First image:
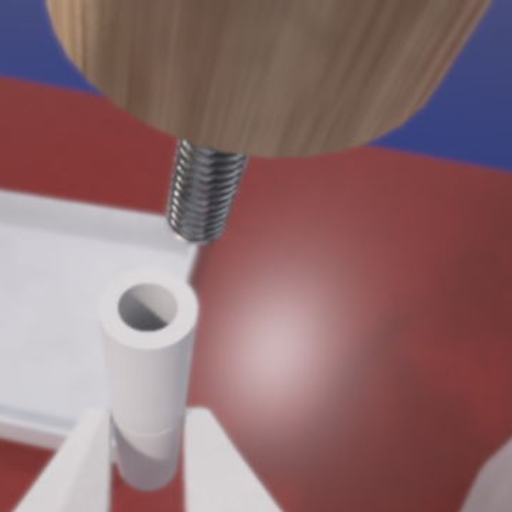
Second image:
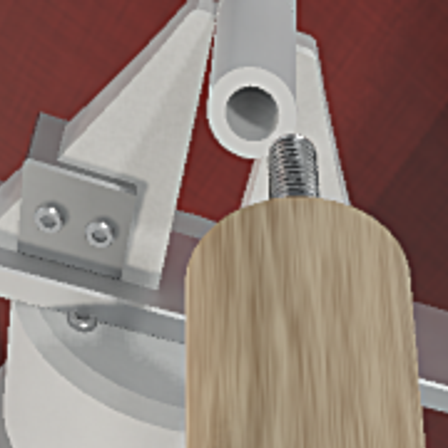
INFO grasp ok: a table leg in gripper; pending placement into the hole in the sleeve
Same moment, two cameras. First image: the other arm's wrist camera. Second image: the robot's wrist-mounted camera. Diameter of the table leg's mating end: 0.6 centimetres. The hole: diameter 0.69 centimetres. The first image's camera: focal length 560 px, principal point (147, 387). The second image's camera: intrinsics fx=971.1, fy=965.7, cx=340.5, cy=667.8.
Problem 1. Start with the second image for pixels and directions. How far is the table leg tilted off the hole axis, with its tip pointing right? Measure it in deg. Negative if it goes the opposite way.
-2

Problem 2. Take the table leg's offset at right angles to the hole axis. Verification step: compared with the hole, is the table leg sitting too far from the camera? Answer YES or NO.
NO

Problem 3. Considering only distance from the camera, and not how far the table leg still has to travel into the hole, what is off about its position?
It is too close to the camera

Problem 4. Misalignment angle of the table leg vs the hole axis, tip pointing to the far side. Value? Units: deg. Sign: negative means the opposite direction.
-9

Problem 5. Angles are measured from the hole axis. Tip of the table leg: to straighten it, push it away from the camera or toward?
Away

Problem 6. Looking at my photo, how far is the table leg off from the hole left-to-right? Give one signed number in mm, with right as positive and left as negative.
+5 mm
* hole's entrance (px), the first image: (147, 306)
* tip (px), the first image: (195, 221)
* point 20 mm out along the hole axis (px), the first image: (147, 159)
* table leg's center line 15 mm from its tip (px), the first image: (227, 92)
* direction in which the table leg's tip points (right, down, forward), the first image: [-0.08, 0.34, 0.94]
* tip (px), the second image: (292, 154)
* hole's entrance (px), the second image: (252, 114)
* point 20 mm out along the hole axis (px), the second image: (248, 203)
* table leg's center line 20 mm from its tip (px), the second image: (297, 277)
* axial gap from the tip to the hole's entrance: 11 mm
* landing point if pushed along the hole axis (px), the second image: (292, 108)
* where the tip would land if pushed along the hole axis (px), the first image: (188, 290)
